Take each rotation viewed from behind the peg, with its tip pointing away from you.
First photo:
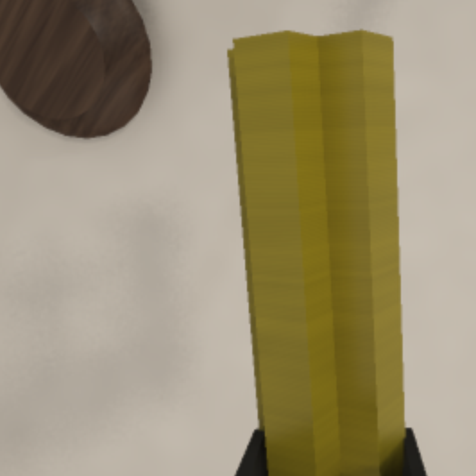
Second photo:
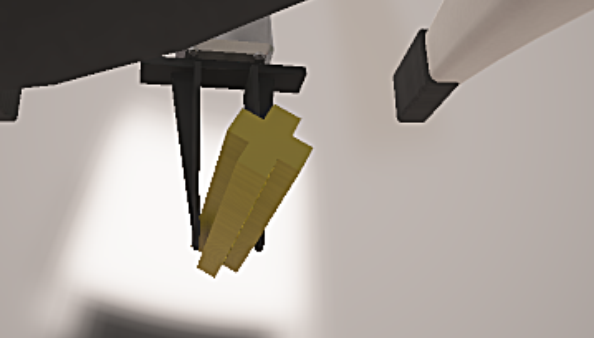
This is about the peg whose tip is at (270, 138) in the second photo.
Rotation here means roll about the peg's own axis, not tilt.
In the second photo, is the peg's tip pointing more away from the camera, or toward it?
Toward

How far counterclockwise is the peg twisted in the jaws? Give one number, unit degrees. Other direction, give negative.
31
